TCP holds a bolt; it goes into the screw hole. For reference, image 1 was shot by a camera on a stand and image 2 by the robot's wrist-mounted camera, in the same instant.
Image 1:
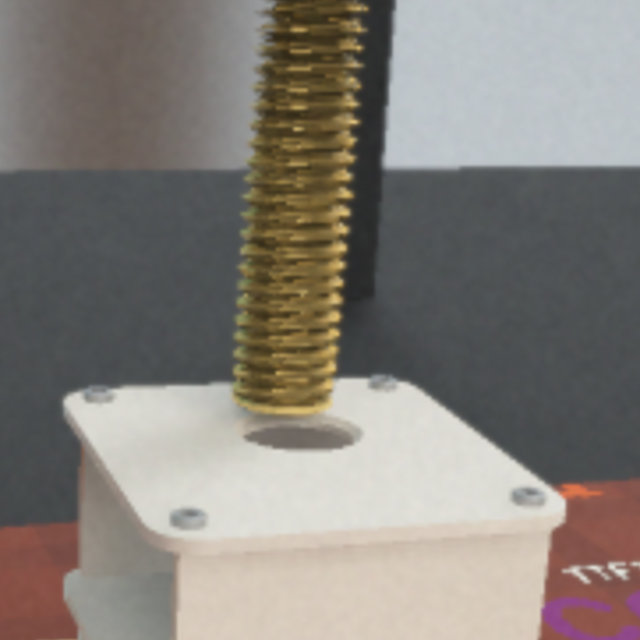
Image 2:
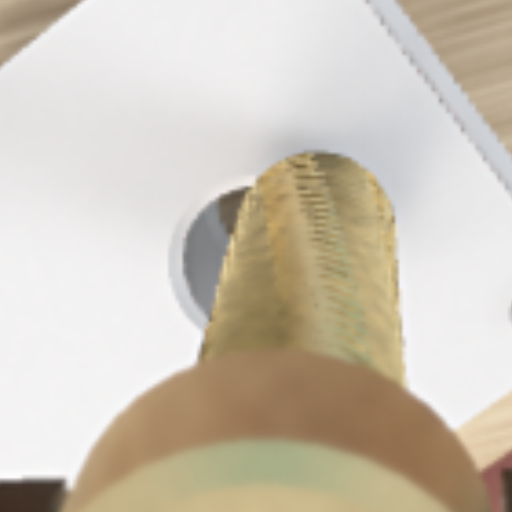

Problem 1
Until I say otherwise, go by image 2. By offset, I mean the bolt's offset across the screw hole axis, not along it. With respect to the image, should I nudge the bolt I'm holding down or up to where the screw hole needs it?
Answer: down
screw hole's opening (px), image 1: (298, 430)
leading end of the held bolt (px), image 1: (281, 402)
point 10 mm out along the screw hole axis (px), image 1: (302, 364)
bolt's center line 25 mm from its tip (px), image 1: (294, 237)
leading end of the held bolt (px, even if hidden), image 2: (317, 225)
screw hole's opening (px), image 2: (261, 266)
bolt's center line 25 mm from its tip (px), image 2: (310, 295)
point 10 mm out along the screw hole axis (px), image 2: (251, 293)
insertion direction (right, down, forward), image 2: [-0.01, -0.33, 0.94]
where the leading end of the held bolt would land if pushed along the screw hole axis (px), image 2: (319, 221)
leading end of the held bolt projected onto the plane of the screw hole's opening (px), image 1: (281, 414)

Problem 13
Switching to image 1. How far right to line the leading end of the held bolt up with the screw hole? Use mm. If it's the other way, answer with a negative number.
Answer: 2.7
